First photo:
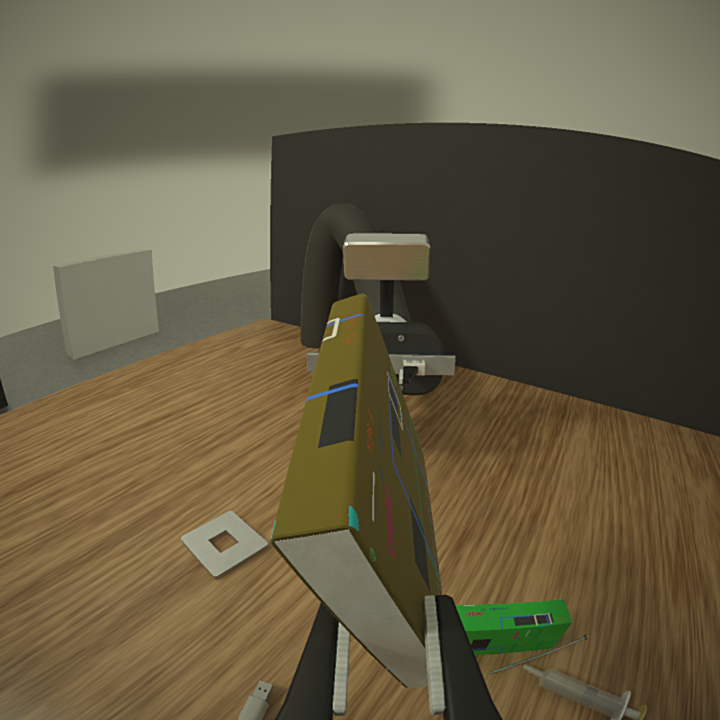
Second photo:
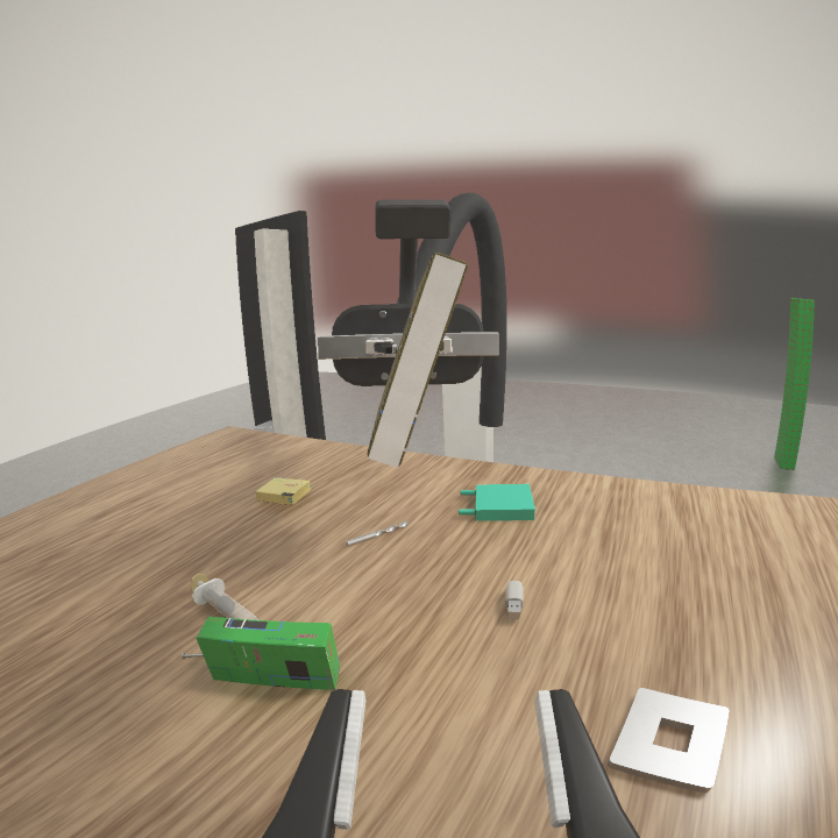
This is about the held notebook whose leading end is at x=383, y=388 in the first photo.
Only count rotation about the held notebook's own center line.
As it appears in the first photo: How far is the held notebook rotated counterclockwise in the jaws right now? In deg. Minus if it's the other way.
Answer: 20
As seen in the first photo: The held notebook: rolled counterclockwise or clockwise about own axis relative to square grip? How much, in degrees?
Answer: 20° counterclockwise
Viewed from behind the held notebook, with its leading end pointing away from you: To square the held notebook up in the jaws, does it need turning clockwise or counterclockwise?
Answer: Clockwise
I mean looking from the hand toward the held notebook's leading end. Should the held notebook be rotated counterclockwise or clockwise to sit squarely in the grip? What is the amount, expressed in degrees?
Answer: 20° clockwise
